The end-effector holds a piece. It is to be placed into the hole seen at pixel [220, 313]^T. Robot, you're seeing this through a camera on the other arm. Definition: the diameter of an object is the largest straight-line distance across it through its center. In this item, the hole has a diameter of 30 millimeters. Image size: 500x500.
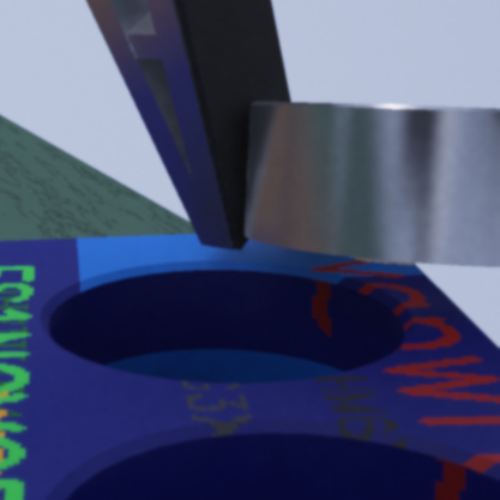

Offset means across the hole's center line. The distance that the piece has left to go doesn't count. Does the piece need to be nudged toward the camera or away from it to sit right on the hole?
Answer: Toward it
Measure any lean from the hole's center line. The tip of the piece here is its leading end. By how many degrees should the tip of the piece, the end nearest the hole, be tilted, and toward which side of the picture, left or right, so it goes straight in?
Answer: 3° to the right
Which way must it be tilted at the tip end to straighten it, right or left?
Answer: right
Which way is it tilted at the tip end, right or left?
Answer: left
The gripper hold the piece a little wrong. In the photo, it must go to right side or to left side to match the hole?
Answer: Left side
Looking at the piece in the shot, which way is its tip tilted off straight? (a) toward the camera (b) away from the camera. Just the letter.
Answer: a
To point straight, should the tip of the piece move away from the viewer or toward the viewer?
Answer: away
